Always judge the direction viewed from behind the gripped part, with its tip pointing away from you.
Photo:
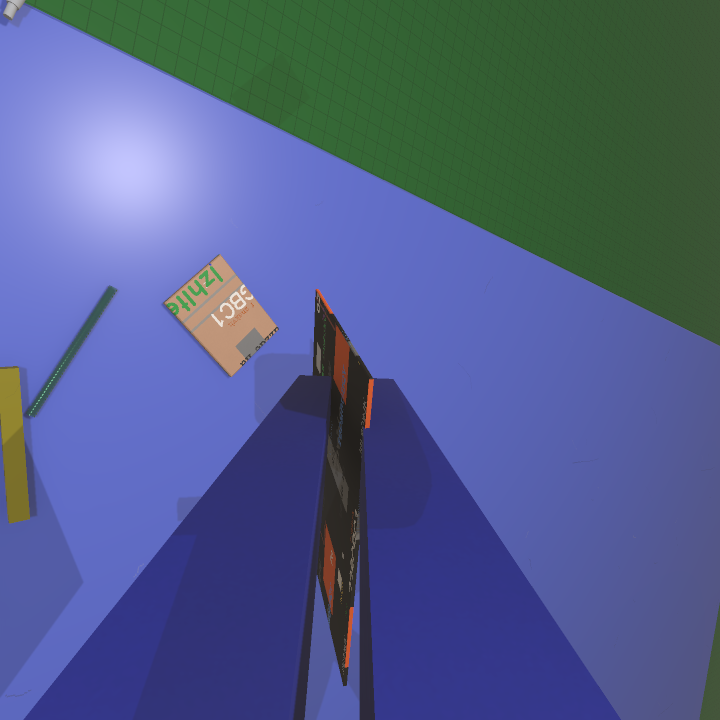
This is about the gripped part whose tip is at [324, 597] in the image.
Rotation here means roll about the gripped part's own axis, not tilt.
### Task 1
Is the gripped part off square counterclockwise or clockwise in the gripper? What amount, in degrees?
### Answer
14° counterclockwise
